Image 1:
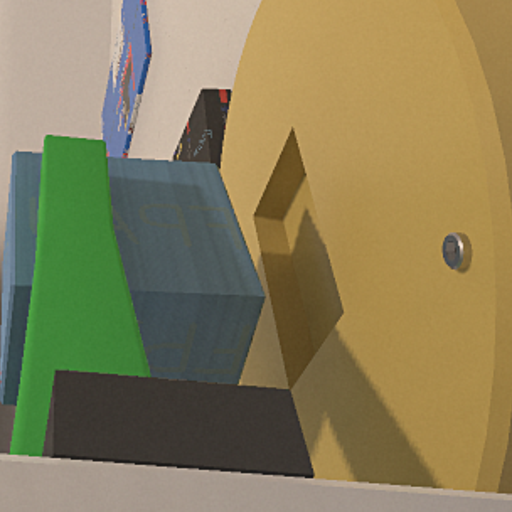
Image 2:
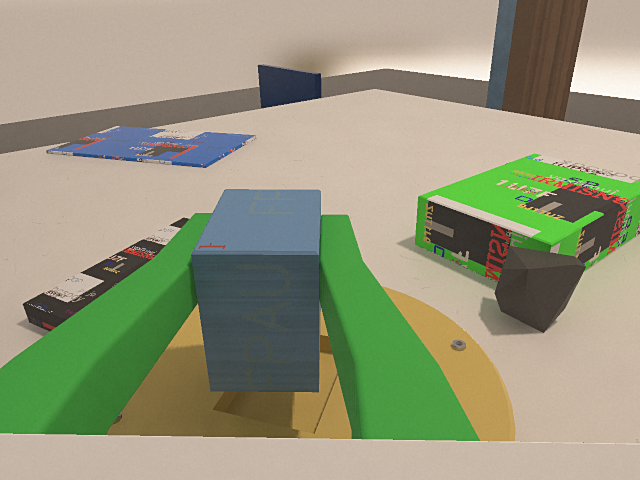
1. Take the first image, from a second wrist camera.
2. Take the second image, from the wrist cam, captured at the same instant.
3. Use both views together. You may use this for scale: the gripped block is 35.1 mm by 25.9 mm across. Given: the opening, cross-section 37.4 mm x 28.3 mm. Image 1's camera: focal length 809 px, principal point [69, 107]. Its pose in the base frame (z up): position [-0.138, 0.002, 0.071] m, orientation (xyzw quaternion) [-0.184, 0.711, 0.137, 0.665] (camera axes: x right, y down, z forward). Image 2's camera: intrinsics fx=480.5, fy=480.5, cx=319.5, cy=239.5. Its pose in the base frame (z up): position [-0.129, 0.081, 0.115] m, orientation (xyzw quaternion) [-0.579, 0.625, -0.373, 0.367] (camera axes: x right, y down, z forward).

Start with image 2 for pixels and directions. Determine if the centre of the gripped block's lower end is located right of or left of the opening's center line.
Left
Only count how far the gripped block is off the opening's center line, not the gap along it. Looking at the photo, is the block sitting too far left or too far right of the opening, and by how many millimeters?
Too far left, 3.7 mm
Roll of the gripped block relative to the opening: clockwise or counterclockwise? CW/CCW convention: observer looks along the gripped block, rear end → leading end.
Counterclockwise
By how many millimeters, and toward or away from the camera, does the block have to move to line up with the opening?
2.5 mm away from the camera.
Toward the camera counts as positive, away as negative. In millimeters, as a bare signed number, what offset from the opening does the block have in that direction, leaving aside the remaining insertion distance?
2.5
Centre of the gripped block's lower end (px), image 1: [224, 280]
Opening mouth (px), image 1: [291, 256]
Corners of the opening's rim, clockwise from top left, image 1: [292, 125], [344, 312], [289, 391], [252, 216]
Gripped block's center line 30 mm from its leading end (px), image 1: [55, 272]
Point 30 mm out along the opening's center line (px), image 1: [125, 250]
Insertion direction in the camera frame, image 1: [1.00, 0.05, 0.08]
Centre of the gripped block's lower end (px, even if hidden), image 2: [272, 345]
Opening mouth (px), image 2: [288, 372]
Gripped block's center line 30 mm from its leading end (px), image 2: [266, 248]
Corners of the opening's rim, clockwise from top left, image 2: [268, 325], [351, 340], [314, 433], [212, 409]
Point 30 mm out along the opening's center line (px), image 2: [281, 283]
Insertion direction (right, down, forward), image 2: [0.03, 0.89, 0.45]
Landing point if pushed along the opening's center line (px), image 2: [275, 379]
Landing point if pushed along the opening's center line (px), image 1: [291, 282]
